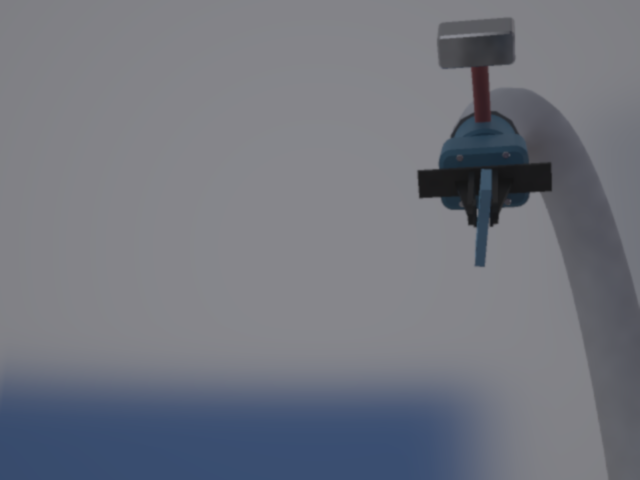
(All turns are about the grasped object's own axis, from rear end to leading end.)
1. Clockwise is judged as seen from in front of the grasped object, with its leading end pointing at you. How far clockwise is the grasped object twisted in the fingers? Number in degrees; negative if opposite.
7
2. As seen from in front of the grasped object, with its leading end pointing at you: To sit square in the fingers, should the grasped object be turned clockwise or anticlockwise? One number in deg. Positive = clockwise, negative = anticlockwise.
-7
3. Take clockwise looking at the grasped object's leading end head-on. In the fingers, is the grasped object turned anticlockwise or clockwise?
Clockwise
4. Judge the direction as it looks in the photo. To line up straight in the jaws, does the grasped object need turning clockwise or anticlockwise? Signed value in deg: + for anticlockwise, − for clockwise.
7
